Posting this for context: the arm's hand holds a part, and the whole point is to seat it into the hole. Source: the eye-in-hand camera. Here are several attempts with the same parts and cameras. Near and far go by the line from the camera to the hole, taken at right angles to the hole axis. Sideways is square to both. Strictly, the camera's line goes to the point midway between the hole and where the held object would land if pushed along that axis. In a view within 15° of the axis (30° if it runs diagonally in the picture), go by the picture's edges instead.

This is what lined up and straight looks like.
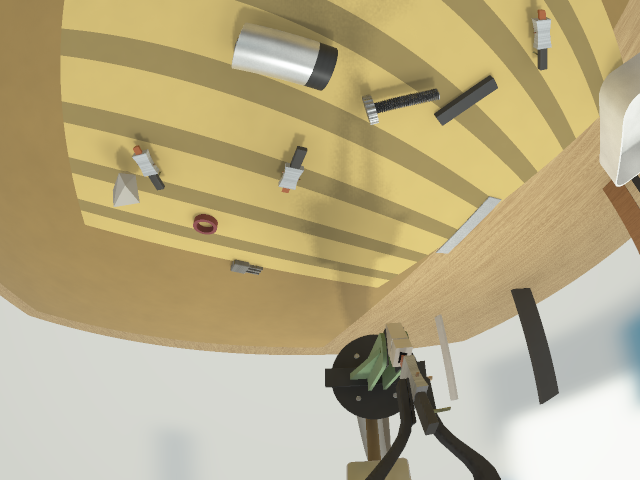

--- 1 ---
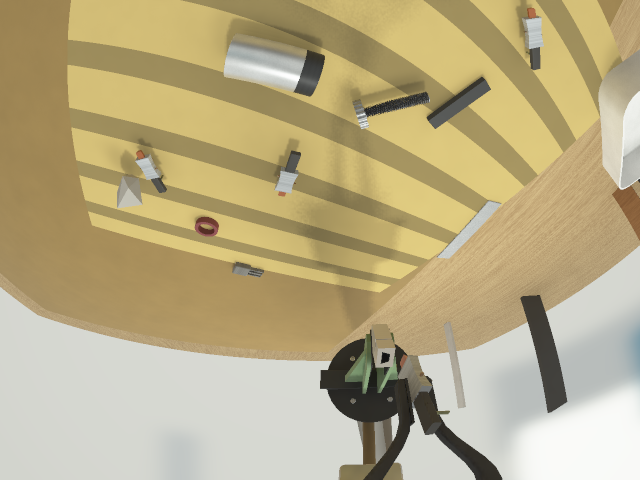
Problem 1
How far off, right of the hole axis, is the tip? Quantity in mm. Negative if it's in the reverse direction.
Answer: 8.4
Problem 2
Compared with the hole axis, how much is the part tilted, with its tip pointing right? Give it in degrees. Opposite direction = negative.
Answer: -1.7
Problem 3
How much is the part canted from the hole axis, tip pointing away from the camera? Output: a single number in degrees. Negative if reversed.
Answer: -2.0
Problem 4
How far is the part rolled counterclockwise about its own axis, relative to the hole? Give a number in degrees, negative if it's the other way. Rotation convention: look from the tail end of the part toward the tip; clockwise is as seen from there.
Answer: -14.0
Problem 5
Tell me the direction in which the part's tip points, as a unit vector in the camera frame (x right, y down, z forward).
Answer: [0.00, -0.23, 0.97]

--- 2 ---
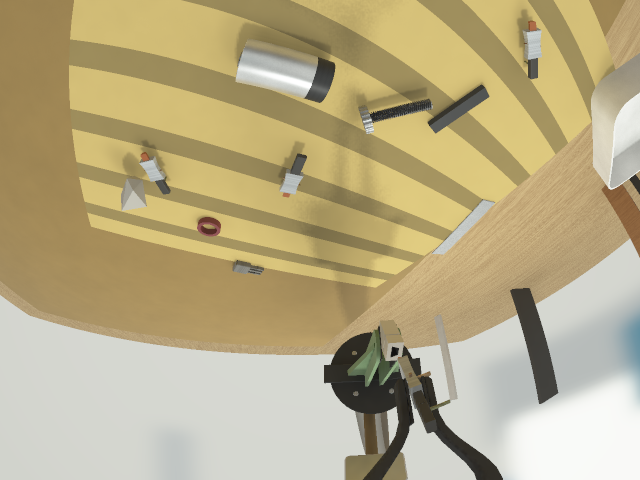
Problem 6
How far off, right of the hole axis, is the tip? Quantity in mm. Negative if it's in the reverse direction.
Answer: 1.5
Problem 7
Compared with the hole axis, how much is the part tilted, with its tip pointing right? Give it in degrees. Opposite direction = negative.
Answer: -1.5
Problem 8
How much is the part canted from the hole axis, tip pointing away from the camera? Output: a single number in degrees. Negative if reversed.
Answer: 2.5
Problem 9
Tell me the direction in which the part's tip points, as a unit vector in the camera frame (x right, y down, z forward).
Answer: [-0.01, -0.18, 0.98]

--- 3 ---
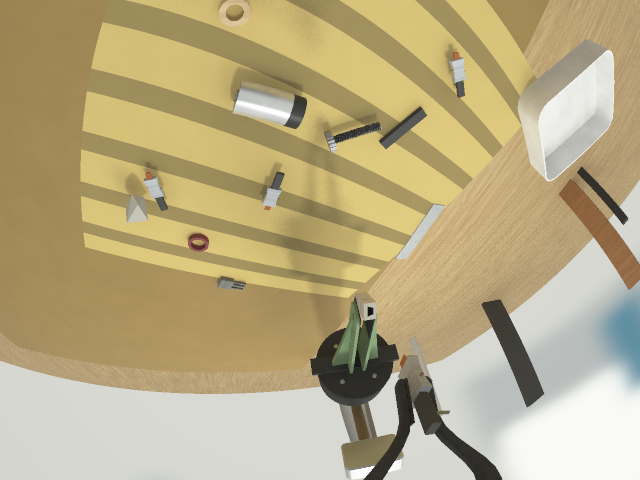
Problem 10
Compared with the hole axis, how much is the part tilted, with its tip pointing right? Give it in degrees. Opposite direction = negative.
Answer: 7.6
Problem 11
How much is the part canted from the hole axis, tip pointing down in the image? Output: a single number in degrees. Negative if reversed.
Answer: -7.7
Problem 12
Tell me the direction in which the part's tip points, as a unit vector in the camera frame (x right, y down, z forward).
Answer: [0.00, -0.23, 0.97]

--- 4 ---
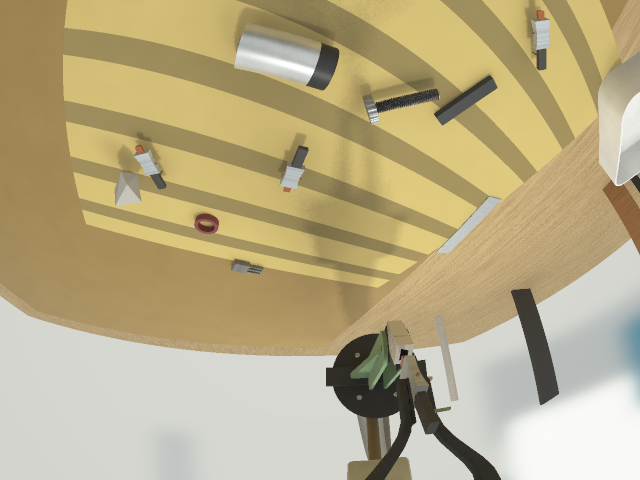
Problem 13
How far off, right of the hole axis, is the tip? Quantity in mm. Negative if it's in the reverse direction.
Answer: -1.1
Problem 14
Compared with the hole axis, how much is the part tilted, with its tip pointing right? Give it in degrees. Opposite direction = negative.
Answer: -0.2
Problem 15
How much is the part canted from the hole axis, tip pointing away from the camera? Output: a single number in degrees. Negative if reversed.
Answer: 0.6
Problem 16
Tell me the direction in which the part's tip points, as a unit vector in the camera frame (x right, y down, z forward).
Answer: [0.00, -0.21, 0.98]

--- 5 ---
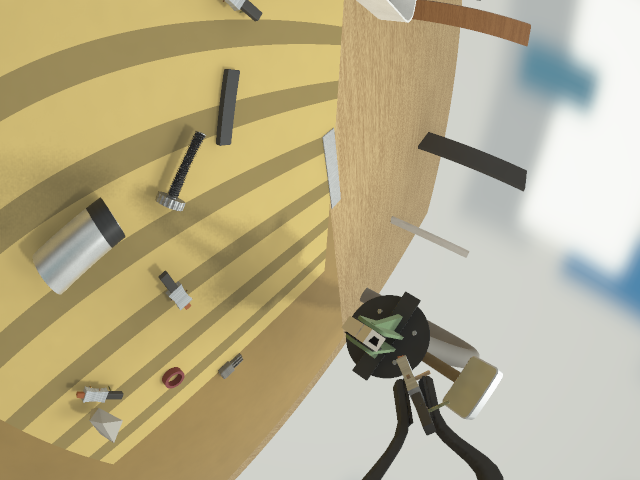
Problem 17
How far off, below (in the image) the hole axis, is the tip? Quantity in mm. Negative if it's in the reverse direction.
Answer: 0.3
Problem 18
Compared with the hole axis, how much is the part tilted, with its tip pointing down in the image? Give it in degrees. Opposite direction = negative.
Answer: -22.2
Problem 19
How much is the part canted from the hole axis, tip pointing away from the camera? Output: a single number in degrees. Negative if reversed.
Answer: 12.4
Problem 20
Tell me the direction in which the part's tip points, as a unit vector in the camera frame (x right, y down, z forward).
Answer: [0.00, -0.23, 0.97]

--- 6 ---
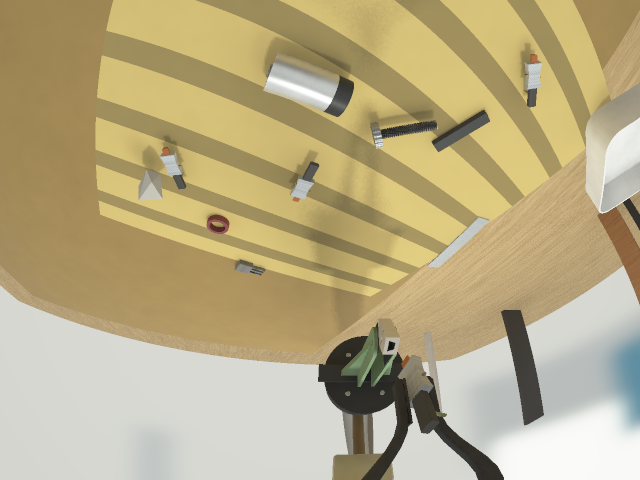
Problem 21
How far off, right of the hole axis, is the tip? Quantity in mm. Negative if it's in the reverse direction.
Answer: 4.3
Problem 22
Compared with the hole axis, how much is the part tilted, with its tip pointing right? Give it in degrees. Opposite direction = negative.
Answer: 3.2
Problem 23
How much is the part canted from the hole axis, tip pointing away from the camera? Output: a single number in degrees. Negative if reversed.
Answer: 1.9
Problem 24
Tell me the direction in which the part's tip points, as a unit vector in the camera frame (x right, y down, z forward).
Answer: [0.06, -0.19, 0.98]
